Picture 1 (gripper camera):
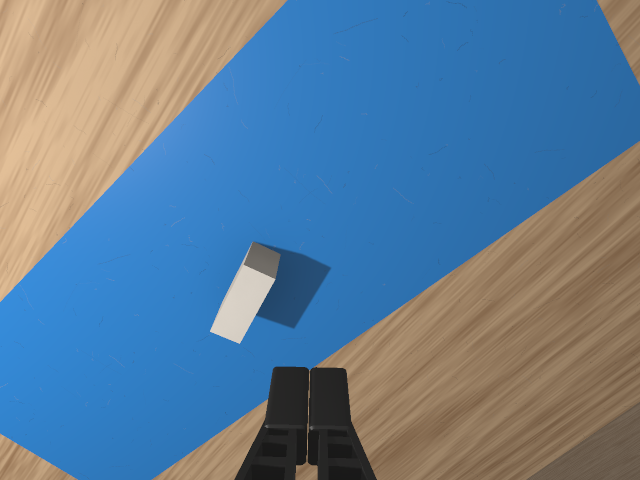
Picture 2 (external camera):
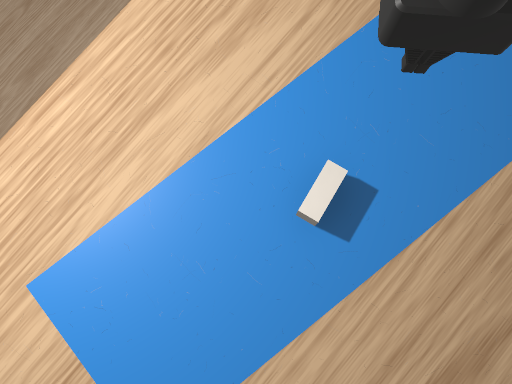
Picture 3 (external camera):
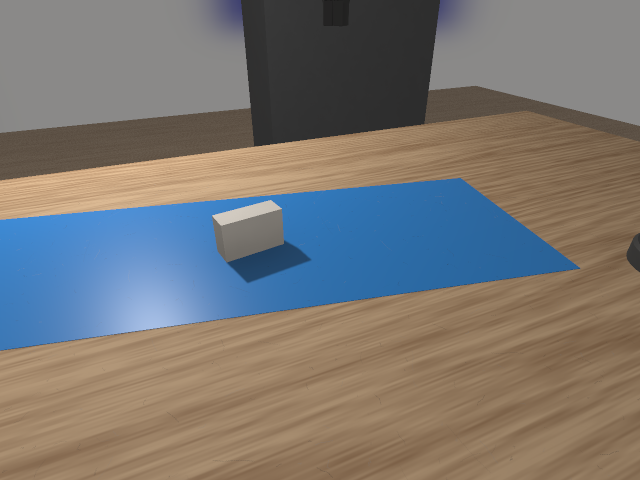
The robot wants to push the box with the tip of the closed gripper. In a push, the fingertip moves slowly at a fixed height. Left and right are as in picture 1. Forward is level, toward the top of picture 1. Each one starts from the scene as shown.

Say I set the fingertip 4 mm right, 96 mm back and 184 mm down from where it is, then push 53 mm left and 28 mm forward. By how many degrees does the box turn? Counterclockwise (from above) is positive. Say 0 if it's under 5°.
36

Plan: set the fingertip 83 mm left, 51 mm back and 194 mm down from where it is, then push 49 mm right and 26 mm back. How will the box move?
It slides, and turns clockwise by about 55° (seen from above).

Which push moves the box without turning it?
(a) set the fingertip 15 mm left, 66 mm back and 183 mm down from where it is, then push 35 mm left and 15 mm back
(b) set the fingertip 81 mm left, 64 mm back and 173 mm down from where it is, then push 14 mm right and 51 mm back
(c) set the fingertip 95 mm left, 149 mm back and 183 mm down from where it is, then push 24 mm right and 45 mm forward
(c)

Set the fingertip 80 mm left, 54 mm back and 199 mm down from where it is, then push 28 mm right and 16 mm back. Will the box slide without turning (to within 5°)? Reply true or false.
false

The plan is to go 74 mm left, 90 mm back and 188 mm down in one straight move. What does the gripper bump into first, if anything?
The box

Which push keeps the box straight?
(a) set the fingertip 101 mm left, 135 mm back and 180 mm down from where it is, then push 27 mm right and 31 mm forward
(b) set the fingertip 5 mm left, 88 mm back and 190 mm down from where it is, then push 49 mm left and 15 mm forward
(a)
